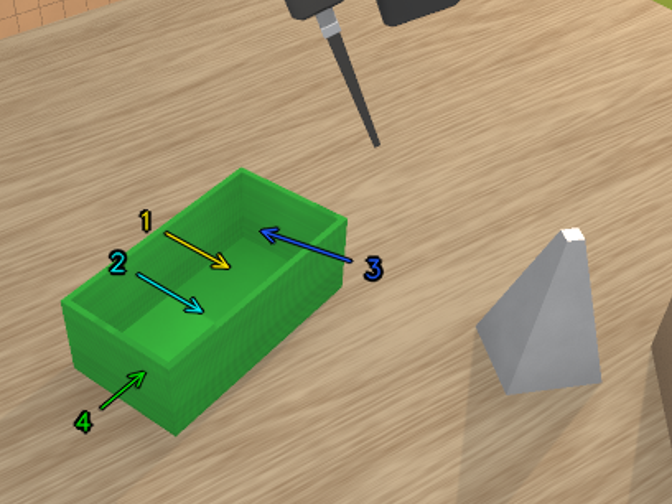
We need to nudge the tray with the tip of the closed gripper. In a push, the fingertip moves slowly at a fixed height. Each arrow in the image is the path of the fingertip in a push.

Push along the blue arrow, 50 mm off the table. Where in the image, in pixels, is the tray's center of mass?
[210, 301]

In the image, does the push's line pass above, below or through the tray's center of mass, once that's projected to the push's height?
Above it

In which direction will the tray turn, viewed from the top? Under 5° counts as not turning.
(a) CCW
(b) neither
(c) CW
a
